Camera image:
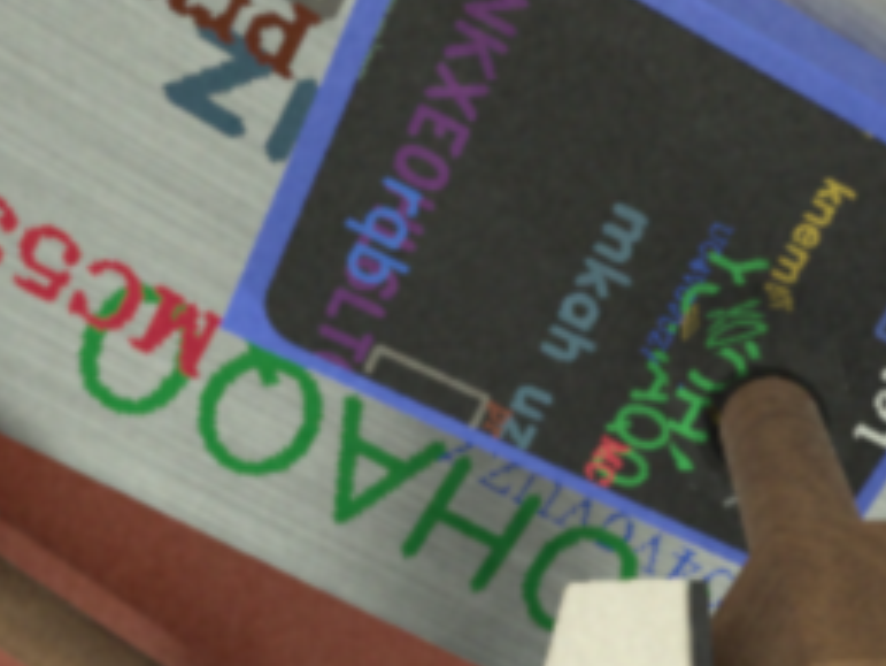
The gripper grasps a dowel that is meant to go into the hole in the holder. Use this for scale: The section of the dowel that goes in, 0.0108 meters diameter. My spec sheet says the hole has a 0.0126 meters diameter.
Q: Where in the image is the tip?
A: [769, 425]
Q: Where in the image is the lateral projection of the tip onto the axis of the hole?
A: [762, 431]
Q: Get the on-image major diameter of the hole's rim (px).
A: 115 px
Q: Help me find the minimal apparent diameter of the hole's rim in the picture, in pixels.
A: 104 px
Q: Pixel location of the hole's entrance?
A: [762, 428]
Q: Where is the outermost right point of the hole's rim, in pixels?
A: [819, 420]
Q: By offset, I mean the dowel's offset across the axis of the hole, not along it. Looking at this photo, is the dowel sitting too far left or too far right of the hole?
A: It's sitting too far right.
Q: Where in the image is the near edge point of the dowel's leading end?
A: [762, 379]
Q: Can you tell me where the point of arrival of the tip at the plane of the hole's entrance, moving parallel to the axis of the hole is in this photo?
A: [769, 423]
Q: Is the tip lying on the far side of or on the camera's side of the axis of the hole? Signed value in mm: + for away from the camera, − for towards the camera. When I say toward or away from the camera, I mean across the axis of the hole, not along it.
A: -0.5
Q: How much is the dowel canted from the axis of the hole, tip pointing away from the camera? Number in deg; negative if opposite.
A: 3
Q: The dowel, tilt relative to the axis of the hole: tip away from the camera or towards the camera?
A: Away
